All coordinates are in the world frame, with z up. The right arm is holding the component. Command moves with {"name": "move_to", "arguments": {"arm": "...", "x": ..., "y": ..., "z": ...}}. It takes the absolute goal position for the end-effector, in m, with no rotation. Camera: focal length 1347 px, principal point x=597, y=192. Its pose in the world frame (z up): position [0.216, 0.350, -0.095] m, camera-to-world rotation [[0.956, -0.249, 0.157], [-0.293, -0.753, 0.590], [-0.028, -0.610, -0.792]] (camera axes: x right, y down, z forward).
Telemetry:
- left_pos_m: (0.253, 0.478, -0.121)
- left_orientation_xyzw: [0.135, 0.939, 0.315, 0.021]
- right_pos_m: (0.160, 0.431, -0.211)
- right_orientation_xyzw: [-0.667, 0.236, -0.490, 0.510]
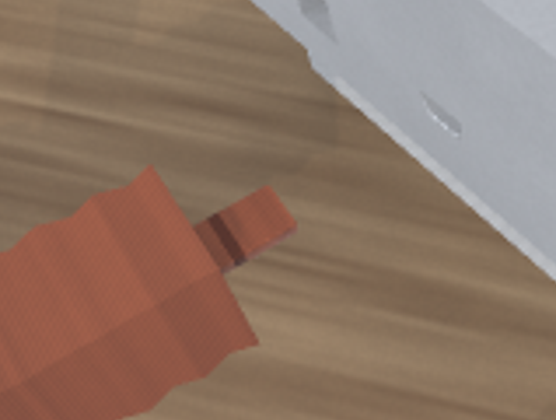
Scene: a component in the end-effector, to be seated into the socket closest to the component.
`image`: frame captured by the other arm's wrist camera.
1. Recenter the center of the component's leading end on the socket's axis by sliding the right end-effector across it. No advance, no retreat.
{"name": "move_to", "arguments": {"arm": "right", "x": 0.161, "y": 0.429, "z": -0.211}}
